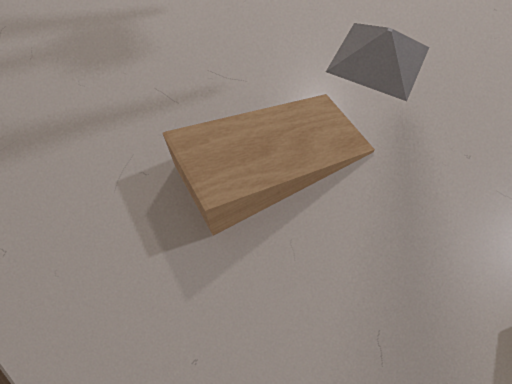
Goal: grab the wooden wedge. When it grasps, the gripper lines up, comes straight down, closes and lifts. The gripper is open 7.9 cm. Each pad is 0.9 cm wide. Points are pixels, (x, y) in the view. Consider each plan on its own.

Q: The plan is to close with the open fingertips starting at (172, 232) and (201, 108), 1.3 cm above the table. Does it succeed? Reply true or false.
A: false

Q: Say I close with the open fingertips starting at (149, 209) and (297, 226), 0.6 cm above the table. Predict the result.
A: It slips out as the fingers close.

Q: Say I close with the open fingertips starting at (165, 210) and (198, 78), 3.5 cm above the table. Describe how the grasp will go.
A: The fingers miss it, and close on air.

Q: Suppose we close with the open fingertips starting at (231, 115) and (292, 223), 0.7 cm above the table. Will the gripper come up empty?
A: No

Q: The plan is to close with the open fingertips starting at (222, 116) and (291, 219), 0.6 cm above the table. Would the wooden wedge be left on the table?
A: No

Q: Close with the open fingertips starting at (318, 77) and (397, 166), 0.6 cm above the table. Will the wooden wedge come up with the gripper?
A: No.
